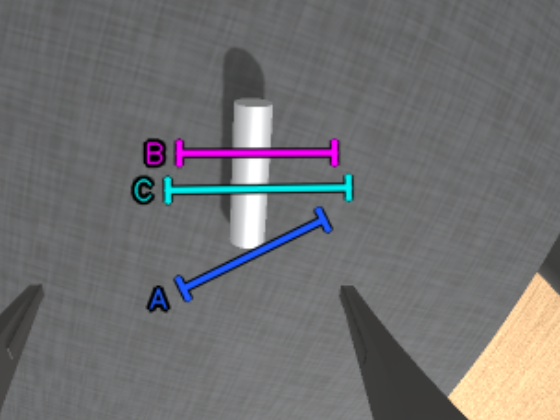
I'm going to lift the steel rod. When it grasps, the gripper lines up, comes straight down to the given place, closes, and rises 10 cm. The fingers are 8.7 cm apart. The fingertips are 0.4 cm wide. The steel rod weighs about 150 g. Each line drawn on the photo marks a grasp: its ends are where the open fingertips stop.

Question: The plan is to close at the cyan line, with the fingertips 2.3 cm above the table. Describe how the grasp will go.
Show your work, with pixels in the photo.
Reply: Open fingertips: (167, 190) and (348, 187)
Way in: clear.
Between the pads: nothing. They close 0.4 cm short of it.
Answer: The fingers miss it, and close on air.
